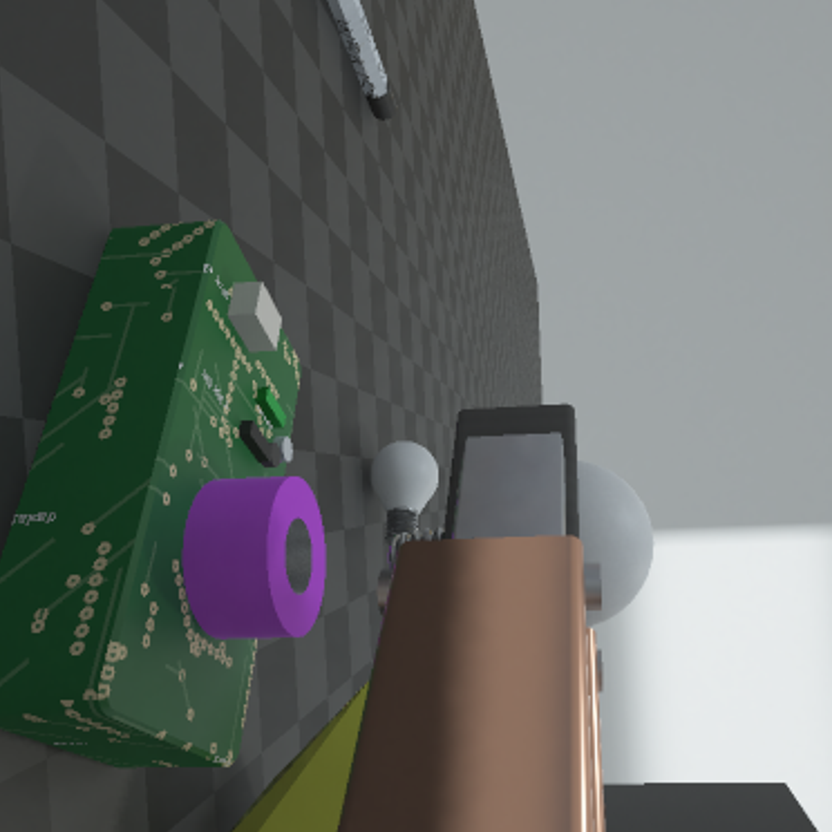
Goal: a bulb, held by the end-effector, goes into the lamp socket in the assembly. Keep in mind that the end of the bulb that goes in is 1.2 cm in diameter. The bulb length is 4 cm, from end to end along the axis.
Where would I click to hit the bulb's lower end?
(400, 570)
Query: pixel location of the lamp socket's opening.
(299, 556)
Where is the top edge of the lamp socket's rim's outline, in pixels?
(298, 518)
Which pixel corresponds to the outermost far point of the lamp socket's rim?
(312, 556)
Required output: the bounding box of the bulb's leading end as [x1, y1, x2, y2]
[387, 534, 413, 606]
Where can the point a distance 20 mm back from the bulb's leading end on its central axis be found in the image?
(522, 551)
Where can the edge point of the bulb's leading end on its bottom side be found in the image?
(405, 606)
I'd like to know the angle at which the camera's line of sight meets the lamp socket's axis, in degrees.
70
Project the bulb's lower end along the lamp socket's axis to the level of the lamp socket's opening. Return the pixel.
(296, 573)
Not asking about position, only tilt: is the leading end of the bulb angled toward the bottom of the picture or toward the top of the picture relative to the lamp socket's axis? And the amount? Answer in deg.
7° down
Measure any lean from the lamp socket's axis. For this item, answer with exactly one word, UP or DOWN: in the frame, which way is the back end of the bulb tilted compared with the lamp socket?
UP
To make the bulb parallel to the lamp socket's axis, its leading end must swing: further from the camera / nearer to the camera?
Nearer
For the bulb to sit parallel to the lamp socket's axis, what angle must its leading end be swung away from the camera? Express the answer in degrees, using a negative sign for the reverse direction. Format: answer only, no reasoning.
-6
